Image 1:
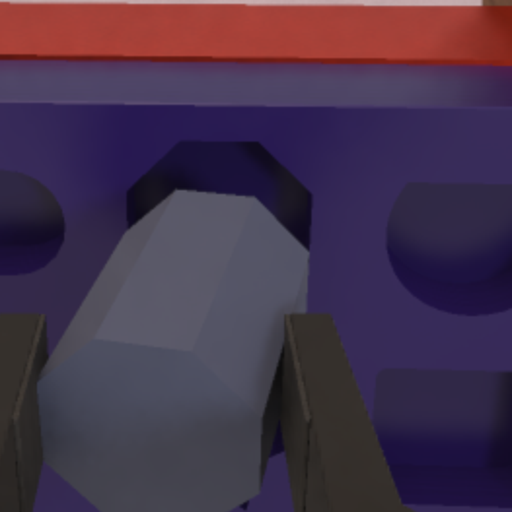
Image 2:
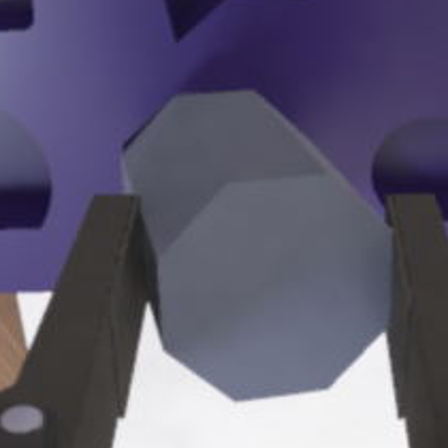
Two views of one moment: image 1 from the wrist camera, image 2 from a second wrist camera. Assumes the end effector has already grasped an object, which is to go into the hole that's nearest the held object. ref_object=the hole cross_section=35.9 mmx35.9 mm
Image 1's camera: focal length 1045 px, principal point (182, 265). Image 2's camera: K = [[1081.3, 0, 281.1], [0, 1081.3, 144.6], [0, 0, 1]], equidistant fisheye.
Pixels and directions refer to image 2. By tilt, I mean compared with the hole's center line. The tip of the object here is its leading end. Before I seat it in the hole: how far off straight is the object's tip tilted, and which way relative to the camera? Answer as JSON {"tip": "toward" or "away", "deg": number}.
{"tip": "away", "deg": 5}
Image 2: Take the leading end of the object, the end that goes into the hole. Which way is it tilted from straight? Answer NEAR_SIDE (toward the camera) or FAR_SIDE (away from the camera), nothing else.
FAR_SIDE
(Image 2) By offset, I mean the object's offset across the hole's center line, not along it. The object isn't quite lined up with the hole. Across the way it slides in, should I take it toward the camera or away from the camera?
away
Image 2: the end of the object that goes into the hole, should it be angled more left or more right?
right
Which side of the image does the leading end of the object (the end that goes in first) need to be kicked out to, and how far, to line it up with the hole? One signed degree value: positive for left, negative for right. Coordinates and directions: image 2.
-10°
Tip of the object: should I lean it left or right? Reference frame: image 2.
Right.
